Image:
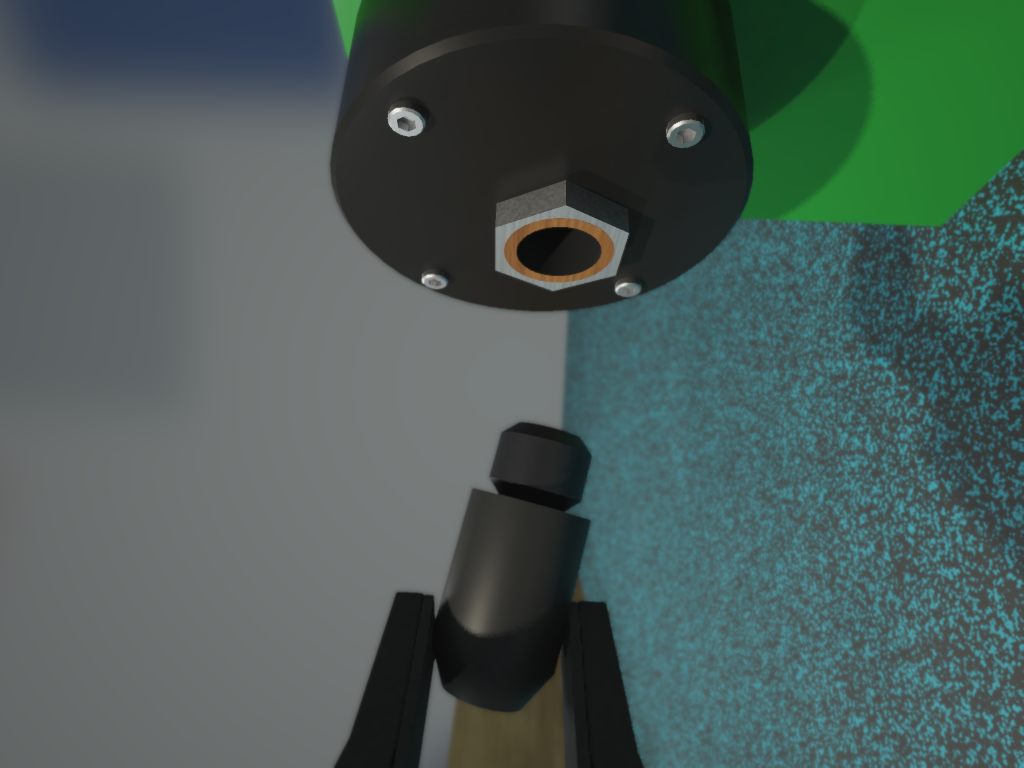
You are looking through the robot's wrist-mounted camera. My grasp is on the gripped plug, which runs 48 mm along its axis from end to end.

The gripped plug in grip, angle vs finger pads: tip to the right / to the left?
right
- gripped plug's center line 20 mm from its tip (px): (522, 535)
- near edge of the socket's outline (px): (559, 226)
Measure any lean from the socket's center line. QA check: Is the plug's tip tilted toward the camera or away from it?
The tip is tilted 10° toward the camera.
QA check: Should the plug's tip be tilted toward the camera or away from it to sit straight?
The tip should be tilted 10° away from the camera.
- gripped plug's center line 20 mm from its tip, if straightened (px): (548, 538)
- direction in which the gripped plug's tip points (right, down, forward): [0.26, -0.95, 0.19]
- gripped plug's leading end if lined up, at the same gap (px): (557, 430)
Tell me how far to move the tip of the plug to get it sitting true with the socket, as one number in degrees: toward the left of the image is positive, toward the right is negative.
14°
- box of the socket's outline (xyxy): [516, 226, 601, 275]
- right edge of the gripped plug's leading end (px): (581, 439)
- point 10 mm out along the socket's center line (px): (558, 293)
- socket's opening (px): (558, 252)
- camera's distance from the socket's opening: 13.6 cm
